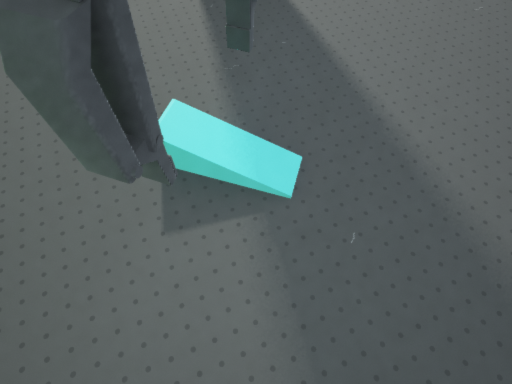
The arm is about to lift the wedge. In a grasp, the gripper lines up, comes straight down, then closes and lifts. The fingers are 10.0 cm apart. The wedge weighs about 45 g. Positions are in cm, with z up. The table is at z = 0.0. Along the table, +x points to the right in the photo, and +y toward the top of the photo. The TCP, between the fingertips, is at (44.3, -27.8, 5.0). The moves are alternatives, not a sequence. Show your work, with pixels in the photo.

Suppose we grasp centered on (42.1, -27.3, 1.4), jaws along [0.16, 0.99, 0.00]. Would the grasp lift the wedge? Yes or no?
Open fingertips: (156, 201) and (199, 87)
Their height above the table: 1.4 cm
Way in: clear.
The fingers overlap it by 1.5 cm from their tips.
Width at the pads: 3.4 cm
Once gripped, the pads press on it about 5° from head-on.
Weight: about 45 g
Center of mass: (213, 148), 2.3 cm horizontally from the middle of where it's gripped
The pads can hold that.
Answer: Yes

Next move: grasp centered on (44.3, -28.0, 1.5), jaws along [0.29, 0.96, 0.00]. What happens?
Open fingertips: (181, 209) and (238, 95)
Their height above the table: 1.5 cm
Way in: clear.
The fingers overlap it by 0.8 cm from their tips.
Width at the pads: 3.2 cm
Once gripped, the pads press on it head-on.
Weight: about 45 g
Center of mass: (213, 148), 0.0 cm horizontally from the middle of where it's gripped
The pads can hold that.
Answer: It's held firmly, and lifts cleanly.

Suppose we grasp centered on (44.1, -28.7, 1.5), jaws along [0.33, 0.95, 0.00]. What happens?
Open fingertips: (173, 218) and (237, 101)
Their height above the table: 1.5 cm
Way in: clear.
The fingers overlap it by 0.7 cm from their tips.
Width at the pads: 3.2 cm
Once gripped, the pads press on it head-on.
Weight: about 45 g
Center of mass: (213, 148), 0.0 cm horizontally from the middle of where it's gripped
The pads can hold that.
Answer: It's held firmly, and lifts cleanly.

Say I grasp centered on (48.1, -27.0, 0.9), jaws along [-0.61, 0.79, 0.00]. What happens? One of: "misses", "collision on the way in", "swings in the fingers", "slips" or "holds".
Open fingertips: (228, 99) and (319, 188)
Their height above the table: 0.9 cm
Way in: clear.
The fingers overlap it by 0.4 cm from their tips.
They meet a corner or a slope.
That's too steep for friction to hold.
Answer: slips

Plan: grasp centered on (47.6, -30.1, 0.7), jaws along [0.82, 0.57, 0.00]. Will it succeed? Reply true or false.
Open fingertips: (193, 217) and (320, 144)
Their height above the table: 0.7 cm
Way in: clear.
The fingers overlap it by 0.6 cm from their tips.
They meet a corner or a slope.
That's too steep for friction to hold.
Answer: false

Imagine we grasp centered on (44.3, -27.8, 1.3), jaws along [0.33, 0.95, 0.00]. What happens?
Open fingertips: (179, 207) and (239, 96)
Their height above the table: 1.3 cm
Way in: clear.
The fingers overlap it by 1.0 cm from their tips.
Width at the pads: 3.2 cm
Once gripped, the pads press on it head-on.
Weight: about 45 g
Center of mass: (213, 148), 0.1 cm horizontally from the middle of where it's gripped
The pads can hold that.
Answer: It's held firmly, and lifts cleanly.
